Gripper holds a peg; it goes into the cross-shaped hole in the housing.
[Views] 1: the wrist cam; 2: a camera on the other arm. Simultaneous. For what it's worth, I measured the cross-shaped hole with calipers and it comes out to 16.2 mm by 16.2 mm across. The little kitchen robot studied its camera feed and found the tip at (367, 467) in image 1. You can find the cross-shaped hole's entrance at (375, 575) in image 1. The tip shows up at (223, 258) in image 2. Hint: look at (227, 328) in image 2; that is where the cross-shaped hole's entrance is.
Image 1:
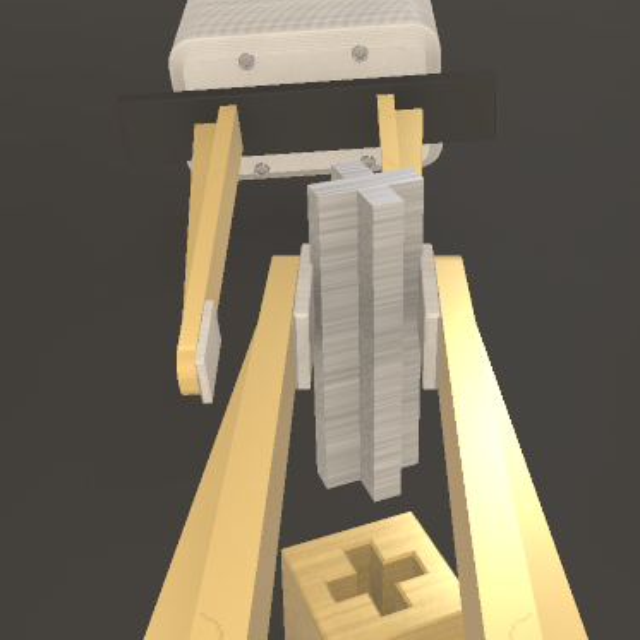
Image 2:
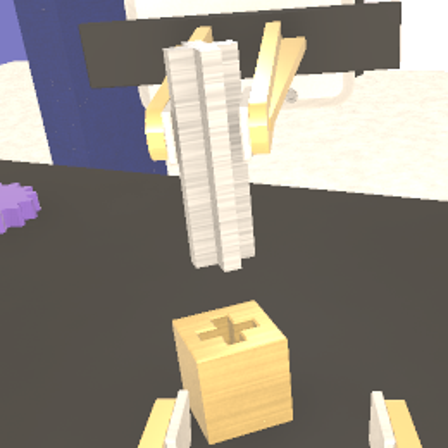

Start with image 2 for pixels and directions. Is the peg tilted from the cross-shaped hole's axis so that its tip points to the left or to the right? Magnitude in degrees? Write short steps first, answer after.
Tip at (223, 258)
50 mm back along its center line: (200, 47)
If it were straight, that would be at (198, 48)
The difference has a component of 2.3 px to the right
At about 4.57 px/mm, that's 2.3 / 4.57 = 0.5 mm
Its rear end leans asin(0.5 / 50) = 1° that way, so its tip points to the left
So: left, 1°
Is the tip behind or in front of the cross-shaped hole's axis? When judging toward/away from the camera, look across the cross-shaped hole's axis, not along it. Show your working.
Image 2: tip at (223, 258), cross-shaped hole at (227, 328)
Image 1: tip at (367, 467), cross-shaped hole at (375, 575)
Let g be the gap along the axis, d the offset away from image 2's camera, and s the offset to the right in image 2
s ≈ 1.2 mm
In image 2 it looks 17.9 mm out along the axis: 0.87 g + 0.49 d = 17.9
In image 1 it looks 16.6 mm out along the axis: 0.72 g - 0.69 d - 0.11 s = 16.6
Solving: g = 21.6 mm, d = -1.8 mm
So: in front
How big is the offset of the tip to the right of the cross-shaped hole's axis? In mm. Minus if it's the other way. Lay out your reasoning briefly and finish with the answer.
Tip at (223, 258), cross-shaped hole at (227, 328)
Gap along the axis ≈ 21.6 mm
Pushed straight in, it lands at (232, 331)
Its miss has a component of 4.2 px to the right
Scale that way ≈ 3.65 px/mm
Offset = 4.2 / 3.65 = 1.2 mm
So: 1.2
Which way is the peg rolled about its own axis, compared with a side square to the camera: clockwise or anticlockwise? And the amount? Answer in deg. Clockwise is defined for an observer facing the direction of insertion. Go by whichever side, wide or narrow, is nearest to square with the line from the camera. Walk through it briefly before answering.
Across its tip, its midline runs from (194, 265) to (252, 252)
Square to the camera, that would run from (192, 261) to (254, 255)
So it's rolled about 15° anticlockwise
So: anticlockwise, 15°
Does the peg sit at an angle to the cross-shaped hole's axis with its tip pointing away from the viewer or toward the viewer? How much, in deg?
toward, 1°
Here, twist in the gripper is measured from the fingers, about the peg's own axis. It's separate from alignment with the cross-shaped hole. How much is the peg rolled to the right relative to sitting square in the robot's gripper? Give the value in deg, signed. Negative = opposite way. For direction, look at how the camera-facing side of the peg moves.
23
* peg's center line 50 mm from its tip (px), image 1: (366, 184)
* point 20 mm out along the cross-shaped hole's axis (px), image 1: (376, 481)
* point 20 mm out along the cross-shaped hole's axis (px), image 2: (219, 262)
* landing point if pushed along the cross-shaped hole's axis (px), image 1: (367, 568)
